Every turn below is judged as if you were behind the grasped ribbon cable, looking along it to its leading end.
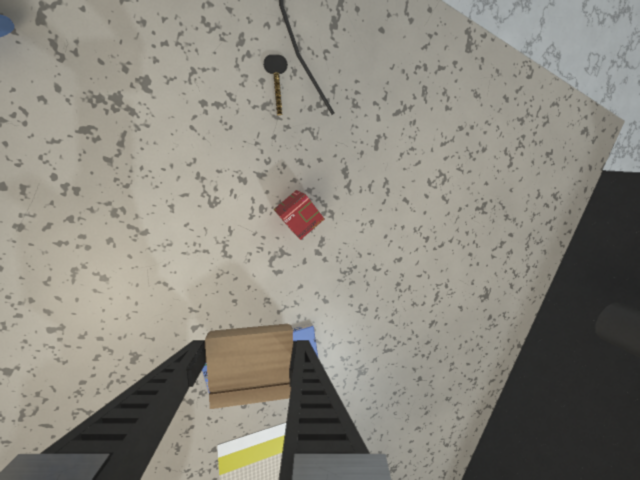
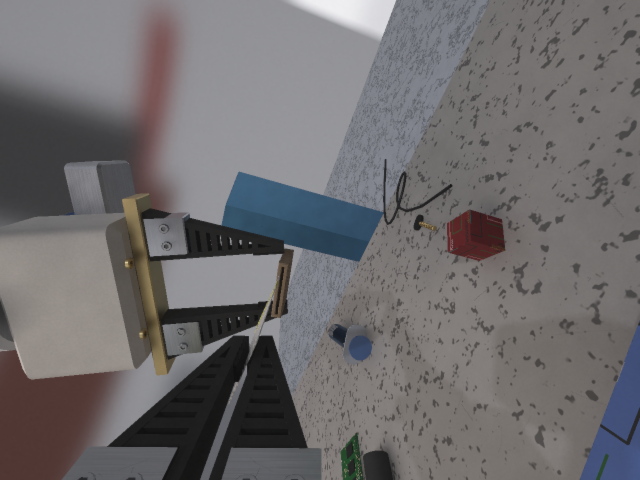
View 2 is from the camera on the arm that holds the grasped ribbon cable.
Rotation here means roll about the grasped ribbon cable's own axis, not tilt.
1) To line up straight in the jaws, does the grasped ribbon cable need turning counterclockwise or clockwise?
Counterclockwise
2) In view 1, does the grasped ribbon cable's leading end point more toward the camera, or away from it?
Toward
